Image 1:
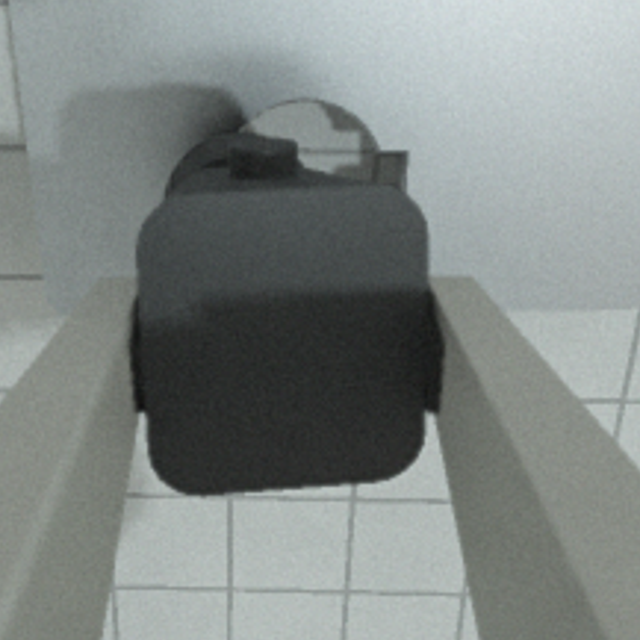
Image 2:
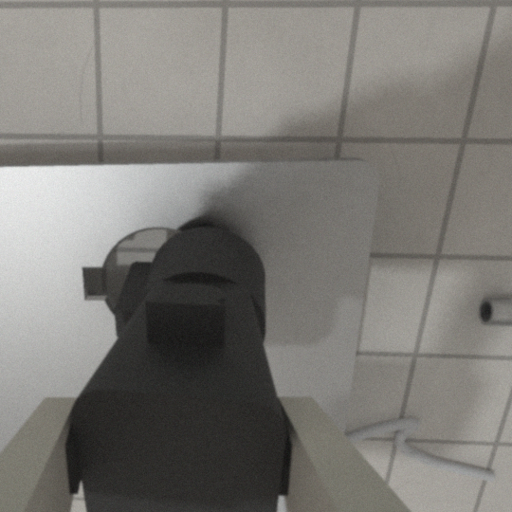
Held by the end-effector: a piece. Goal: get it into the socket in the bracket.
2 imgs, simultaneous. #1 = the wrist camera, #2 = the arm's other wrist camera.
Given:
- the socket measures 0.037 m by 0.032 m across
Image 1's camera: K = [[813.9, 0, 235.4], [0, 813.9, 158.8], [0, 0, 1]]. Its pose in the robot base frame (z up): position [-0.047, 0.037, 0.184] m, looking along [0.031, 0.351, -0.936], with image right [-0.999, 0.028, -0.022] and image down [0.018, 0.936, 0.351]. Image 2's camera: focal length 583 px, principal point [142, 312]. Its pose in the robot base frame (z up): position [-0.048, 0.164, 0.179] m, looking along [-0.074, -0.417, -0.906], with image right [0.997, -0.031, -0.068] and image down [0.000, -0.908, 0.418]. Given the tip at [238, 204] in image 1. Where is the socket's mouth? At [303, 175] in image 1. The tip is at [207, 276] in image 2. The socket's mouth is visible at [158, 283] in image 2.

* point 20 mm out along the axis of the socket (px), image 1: [309, 213]
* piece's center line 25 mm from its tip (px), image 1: [250, 239]
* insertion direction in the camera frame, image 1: [0.02, -0.35, 0.94]
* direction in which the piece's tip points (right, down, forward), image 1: [-0.08, -0.19, 0.98]
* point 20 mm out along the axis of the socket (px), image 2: [155, 312]
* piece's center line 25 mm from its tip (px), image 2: [199, 328]
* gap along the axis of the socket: 5.5 mm
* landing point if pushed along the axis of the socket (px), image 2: [206, 269]
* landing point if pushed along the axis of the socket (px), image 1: [239, 194]
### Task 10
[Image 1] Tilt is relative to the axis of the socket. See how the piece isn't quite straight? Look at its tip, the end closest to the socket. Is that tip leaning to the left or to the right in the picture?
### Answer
Left
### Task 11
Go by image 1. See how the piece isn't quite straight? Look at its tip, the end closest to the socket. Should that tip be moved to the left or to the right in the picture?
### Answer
Right
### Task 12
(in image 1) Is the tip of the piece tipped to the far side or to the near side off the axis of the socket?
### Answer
far side
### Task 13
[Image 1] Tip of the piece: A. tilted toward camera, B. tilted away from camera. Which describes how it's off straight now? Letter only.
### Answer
B
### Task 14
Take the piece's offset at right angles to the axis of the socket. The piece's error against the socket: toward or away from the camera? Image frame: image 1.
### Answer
Away
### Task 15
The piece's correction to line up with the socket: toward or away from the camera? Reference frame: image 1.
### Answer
Toward
